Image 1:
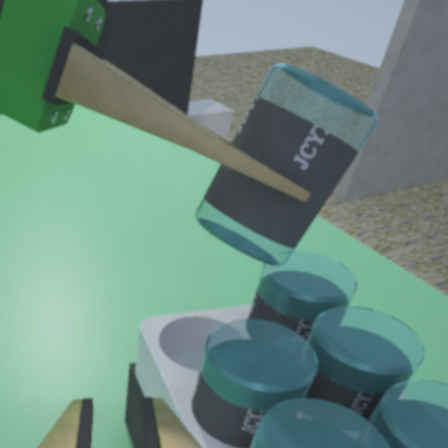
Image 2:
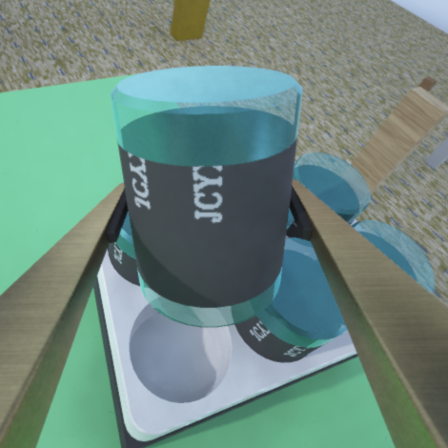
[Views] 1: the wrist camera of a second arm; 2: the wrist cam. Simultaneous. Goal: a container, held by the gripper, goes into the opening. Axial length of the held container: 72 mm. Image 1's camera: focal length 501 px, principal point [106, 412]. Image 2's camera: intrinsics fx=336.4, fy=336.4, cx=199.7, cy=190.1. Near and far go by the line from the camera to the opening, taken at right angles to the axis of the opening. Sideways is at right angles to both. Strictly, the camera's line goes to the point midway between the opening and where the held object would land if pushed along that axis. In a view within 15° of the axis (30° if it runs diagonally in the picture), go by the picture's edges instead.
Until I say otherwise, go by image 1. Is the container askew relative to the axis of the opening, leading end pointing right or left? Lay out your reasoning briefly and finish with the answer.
Leading end at [237, 241]
50 mm back along its center line: [296, 142]
If it were straight, that would be at [263, 137]
The difference has a component of 35.4 px right
At about 2.25 px/mm, that's 35.4 / 2.25 = 15.7 mm
Its tail end leans asin(15.7 / 50) = 18° that way, so its leading end points left
So: left
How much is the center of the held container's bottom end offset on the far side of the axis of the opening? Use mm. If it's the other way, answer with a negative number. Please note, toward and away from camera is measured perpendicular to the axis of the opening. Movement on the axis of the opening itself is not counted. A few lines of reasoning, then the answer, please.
Image 1: leading end at [237, 241], opening at [202, 342]
Image 2: leading end at [209, 273], opening at [182, 342]
Let g be the gap along the axis, d the offset away from image 1's camera, and s the offset to the right in image 1
s ≈ 6.6 mm
In image 1 it looks 54.2 mm out along the axis: 0.79 g + 0.61 d - 0.01 s = 54.2
In image 2 it looks -4.5 mm across the axis (right is positive): -0.93 d - 0.36 s = -4.5
Solving: g = 66.9 mm, d = 2.3 mm
So: 2.3
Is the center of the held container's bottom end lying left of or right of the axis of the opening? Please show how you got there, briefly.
Leading end at [237, 241], opening at [202, 342]
Gap along the axis ≈ 66.8 mm
Pushed straight in, it lands at [213, 342]
Its miss has a component of 10.8 px right
Scale that way ≈ 1.65 px/mm
Offset = 10.8 / 1.65 = 6.5 mm
So: right
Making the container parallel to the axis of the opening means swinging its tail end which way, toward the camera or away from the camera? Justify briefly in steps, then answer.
If it were straight, the container would be seen about 63° from end-on
It's seen about 81° from end-on
Its tail end leans 81 - 63 = 18° away from the camera, so its leading end points toward the camera
So: toward
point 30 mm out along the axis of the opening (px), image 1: [211, 301]
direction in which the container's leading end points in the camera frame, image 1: [-0.41, 0.75, 0.53]
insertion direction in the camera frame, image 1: [-0.03, 0.68, 0.73]
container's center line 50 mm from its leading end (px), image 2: [207, 153]
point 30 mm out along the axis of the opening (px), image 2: [193, 323]
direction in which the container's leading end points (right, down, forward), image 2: [0.03, 0.87, 0.49]
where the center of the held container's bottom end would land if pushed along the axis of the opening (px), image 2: [180, 328]
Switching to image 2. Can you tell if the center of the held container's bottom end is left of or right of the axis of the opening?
left
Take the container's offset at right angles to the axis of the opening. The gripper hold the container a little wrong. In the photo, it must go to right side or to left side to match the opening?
Right side
